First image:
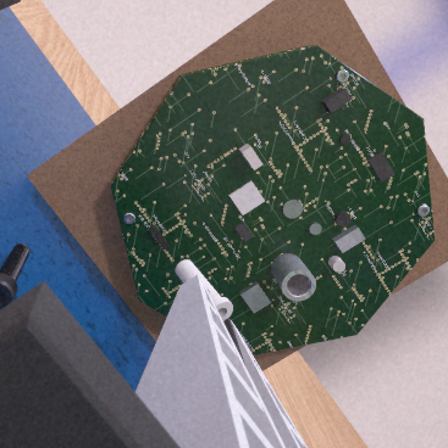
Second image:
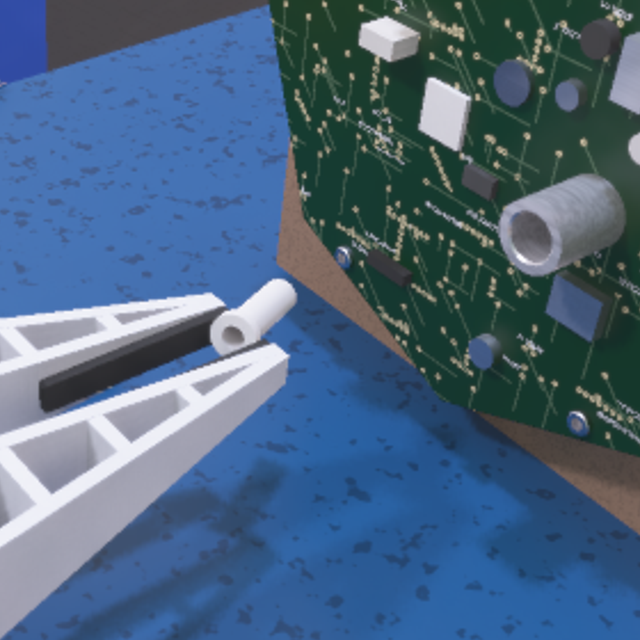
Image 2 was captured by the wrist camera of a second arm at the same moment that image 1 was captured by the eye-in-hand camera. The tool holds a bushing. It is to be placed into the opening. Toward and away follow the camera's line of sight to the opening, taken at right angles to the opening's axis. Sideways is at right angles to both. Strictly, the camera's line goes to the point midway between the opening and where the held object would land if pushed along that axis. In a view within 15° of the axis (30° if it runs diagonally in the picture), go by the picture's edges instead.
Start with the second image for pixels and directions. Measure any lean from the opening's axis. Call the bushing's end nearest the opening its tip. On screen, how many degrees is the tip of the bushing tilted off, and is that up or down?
10°, up
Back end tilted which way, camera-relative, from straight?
Toward the camera.
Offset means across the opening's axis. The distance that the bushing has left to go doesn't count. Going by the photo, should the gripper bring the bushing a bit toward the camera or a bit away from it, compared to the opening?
A bit toward the camera, 43.9 mm.
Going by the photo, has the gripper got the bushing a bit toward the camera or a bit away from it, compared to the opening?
A bit away from the camera, 43.9 mm.
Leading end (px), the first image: x=183, y=267
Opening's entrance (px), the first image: x=299, y=285
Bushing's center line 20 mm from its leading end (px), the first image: x=219, y=312
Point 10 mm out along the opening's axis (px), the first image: x=308, y=300
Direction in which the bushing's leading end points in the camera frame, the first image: [-0.42, -0.44, 0.79]
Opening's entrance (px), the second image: x=529, y=238
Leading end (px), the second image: x=279, y=295
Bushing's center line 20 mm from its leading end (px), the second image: x=234, y=336
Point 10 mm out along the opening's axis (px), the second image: x=482, y=258
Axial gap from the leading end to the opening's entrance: 16.1 mm
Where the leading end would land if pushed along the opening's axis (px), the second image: x=349, y=267
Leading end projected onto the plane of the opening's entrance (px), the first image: x=179, y=247
